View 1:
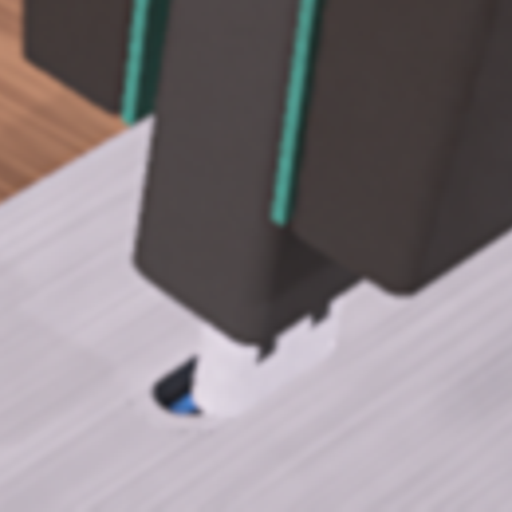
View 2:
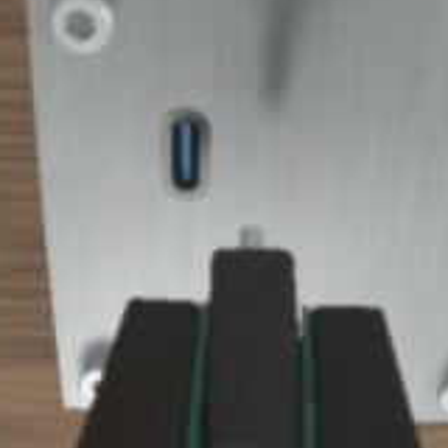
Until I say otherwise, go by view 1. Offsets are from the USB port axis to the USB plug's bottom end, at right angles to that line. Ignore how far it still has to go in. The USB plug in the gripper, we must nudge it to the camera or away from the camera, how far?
Away from the camera, 9.6 mm.
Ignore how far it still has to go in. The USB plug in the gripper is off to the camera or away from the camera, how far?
To the camera, 9.6 mm.
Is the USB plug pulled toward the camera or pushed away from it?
pulled
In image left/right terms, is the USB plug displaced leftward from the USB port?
No
